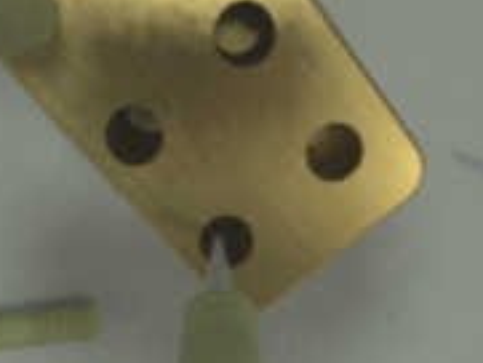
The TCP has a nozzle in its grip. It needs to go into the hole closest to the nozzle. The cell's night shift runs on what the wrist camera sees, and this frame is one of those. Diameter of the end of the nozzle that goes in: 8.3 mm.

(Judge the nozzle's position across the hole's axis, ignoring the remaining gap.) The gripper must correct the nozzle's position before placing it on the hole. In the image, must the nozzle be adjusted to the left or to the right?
To the right
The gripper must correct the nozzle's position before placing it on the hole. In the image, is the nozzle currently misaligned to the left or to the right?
To the left
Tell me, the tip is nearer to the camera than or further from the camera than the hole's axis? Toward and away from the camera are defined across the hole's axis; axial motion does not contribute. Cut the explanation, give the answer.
Nearer
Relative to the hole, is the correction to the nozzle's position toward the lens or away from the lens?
Away from the lens
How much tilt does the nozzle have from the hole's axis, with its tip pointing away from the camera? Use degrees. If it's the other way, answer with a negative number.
0
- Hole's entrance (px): (226, 242)
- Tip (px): (217, 239)
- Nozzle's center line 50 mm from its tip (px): (219, 311)
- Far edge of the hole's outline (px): (228, 268)
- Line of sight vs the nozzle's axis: 17°
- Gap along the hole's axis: 2.0 mm
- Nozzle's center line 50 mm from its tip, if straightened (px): (221, 311)
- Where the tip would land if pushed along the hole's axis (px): (217, 236)
